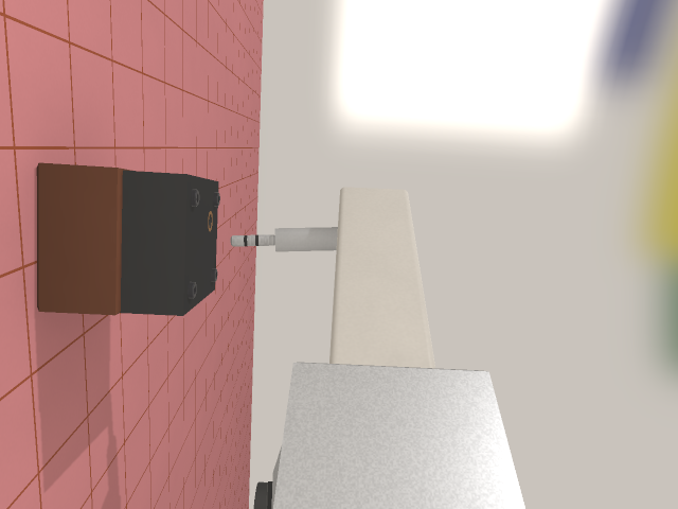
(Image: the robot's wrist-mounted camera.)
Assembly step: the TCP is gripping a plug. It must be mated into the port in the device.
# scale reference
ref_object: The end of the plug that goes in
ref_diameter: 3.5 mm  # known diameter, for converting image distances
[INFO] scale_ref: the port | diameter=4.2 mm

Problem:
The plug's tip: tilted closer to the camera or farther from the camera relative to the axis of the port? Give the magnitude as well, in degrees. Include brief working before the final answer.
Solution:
If it were straight, the plug would be seen about 80° from end-on
It's seen about 82° from end-on
Its tail end leans 82 - 80 = 2° farther from the camera, so its tip points closer to the camera
=> 2° closer

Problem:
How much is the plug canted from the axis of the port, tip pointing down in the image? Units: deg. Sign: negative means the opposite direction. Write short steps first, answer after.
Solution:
Tip at (231, 241)
30 mm back along its center line: (325, 239)
If it were straight, that would be at (325, 246)
The difference has a component of 7.2 px up in the image
At about 3.12 px/mm, that's 7.2 / 3.12 = 2.3 mm
Its tail end leans asin(2.3 / 30) = 4° that way, so its tip points down in the image
=> 4

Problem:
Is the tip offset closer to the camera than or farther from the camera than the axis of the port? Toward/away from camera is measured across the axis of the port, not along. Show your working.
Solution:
Tip at (231, 241), port at (210, 221)
Gap along the axis ≈ 4.7 mm
Pushed straight in, it lands at (216, 240)
Its miss has a component of 6.7 px farther from the camera
Scale that way ≈ 0.68 px/mm
Offset = 6.7 / 0.68 = 9.9 mm
=> farther
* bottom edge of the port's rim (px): (209, 228)
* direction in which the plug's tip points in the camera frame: [-1.00, 0.02, -0.08]
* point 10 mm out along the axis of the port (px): (244, 223)
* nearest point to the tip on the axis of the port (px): (226, 222)
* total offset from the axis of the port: 11.4 mm
